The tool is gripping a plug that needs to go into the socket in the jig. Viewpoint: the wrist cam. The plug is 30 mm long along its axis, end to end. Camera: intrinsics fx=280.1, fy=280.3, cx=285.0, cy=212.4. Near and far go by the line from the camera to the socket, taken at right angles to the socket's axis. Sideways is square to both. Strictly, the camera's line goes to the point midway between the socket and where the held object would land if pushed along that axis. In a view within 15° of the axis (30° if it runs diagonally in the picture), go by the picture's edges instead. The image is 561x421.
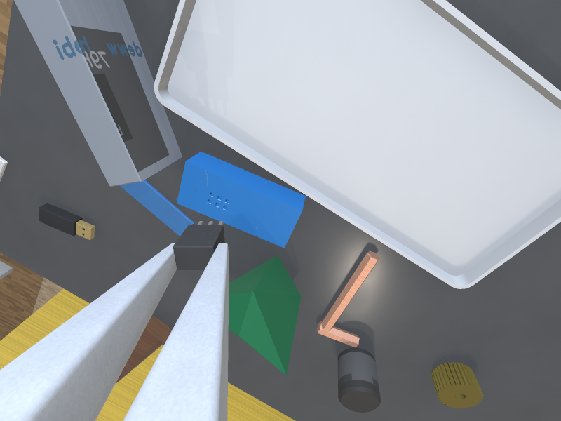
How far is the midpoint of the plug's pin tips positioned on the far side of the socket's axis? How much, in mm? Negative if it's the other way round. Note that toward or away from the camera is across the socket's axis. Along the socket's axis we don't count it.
-6.3
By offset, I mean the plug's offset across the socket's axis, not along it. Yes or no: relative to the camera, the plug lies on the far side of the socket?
No
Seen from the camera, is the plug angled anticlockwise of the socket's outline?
Yes
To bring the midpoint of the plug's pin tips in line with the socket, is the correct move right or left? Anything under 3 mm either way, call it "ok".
Left
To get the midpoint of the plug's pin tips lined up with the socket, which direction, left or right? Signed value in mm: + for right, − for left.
-6.0
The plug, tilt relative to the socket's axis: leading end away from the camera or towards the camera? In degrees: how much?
9 deg away
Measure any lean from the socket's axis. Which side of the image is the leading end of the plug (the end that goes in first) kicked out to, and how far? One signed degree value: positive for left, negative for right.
4°
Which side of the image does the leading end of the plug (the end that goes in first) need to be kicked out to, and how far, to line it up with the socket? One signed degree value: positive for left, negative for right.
-4°
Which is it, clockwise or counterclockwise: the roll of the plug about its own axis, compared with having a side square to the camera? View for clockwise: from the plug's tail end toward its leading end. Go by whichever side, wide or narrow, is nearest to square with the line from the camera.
Counterclockwise
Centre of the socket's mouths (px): (218, 201)
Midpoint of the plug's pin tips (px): (212, 226)
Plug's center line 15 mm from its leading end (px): (204, 241)
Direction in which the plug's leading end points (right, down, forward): [0.00, -0.39, 0.92]
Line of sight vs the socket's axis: 34 deg
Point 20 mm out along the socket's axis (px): (204, 217)
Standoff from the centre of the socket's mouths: 30.9 mm
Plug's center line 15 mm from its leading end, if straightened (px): (199, 243)
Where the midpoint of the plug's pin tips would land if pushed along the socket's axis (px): (231, 200)
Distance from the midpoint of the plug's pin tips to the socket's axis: 8.7 mm
